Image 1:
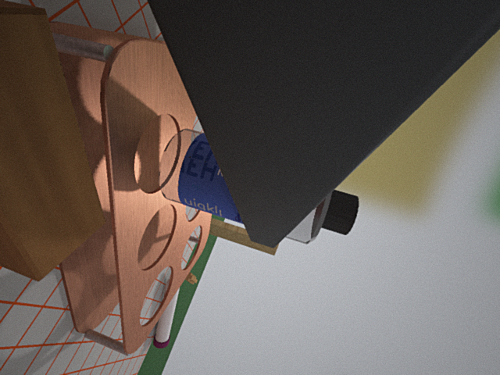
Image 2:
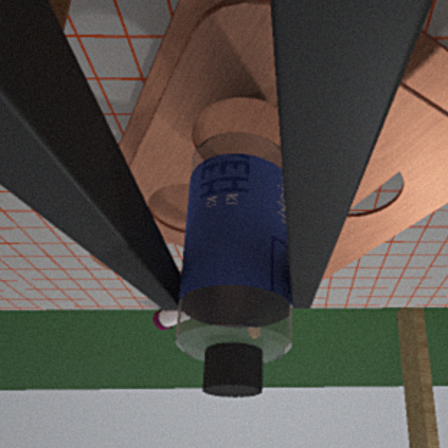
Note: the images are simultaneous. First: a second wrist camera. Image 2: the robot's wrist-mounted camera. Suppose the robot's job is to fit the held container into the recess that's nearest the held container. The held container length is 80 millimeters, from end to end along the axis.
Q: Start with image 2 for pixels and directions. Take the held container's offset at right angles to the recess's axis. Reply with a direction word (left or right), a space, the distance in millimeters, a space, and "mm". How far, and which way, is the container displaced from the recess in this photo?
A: left 1.6 mm
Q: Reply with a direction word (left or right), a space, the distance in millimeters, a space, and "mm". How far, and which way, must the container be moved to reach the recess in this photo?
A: right 1.6 mm
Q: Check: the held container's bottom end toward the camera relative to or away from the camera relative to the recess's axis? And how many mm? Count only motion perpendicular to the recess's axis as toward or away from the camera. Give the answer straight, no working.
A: 1.2 mm away
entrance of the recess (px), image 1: (161, 154)
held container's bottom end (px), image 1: (176, 163)
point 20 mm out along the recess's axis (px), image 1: (200, 166)
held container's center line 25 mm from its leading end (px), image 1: (227, 178)
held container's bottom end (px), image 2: (242, 164)
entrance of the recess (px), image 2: (247, 142)
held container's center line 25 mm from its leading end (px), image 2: (239, 226)
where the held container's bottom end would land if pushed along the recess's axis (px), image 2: (243, 144)
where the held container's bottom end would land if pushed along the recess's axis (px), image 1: (160, 158)
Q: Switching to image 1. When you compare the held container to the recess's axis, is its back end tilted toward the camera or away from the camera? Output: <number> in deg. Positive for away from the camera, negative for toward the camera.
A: 0
